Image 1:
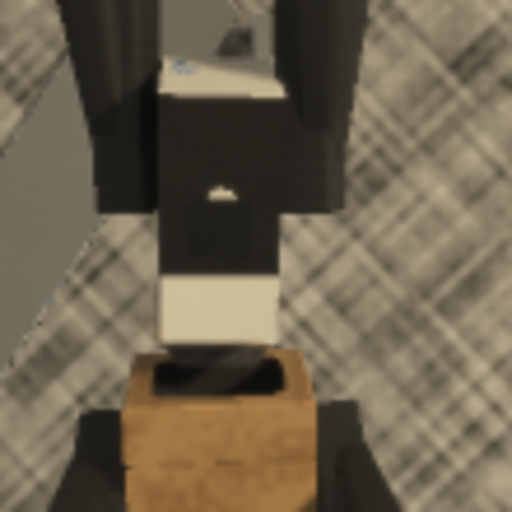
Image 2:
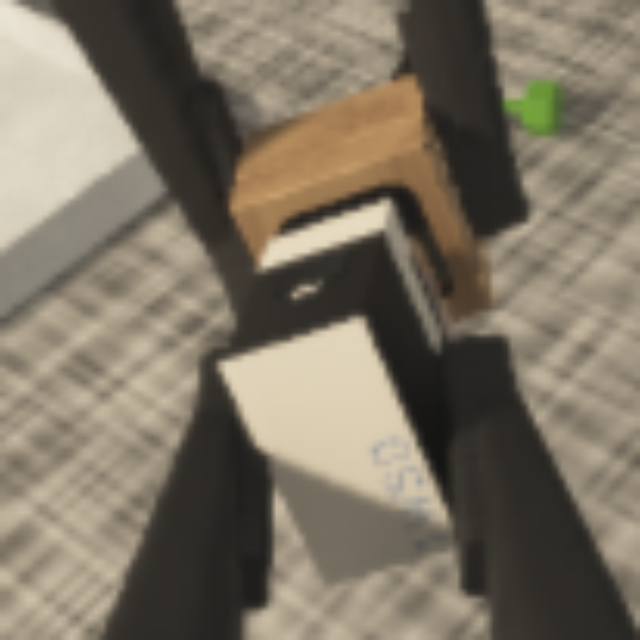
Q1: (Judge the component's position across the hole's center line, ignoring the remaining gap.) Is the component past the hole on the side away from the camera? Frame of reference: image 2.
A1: Yes

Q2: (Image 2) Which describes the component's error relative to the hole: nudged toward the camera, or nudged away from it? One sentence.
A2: It's nudged away from the camera.

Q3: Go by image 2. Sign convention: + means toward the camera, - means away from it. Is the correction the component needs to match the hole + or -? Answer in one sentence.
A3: The correction is +.

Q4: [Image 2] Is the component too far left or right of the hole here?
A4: right

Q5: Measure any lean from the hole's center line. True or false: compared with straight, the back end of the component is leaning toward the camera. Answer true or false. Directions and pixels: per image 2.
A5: true

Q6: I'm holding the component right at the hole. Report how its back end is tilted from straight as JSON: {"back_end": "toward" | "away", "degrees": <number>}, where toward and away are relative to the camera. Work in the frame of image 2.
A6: {"back_end": "toward", "degrees": 6}

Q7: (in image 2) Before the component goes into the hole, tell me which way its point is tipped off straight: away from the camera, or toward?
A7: Away

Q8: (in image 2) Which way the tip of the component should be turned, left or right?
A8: It should be turned to the left.

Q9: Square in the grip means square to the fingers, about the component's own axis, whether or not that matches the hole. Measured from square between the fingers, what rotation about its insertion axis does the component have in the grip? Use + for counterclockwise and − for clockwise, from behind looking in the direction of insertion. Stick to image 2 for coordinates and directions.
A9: 20°
